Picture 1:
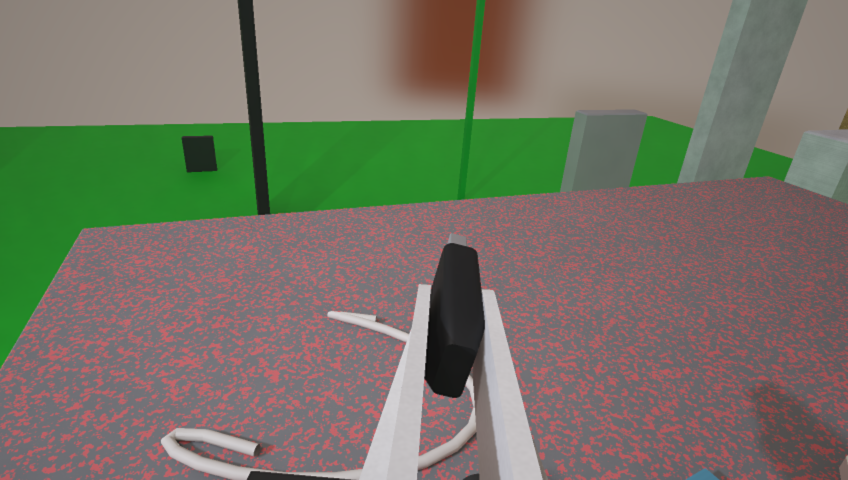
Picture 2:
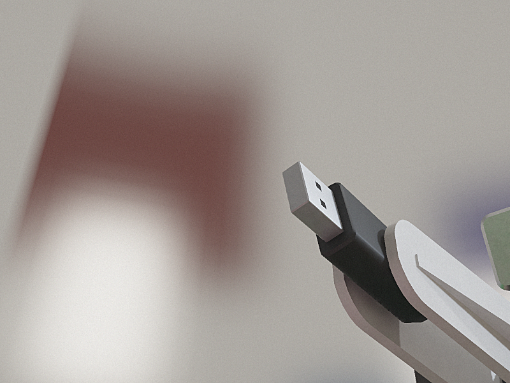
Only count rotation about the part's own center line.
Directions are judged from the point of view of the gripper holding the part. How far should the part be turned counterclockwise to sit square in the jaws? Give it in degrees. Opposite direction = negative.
10

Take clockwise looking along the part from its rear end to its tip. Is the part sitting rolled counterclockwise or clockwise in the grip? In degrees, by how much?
clockwise, 10 degrees
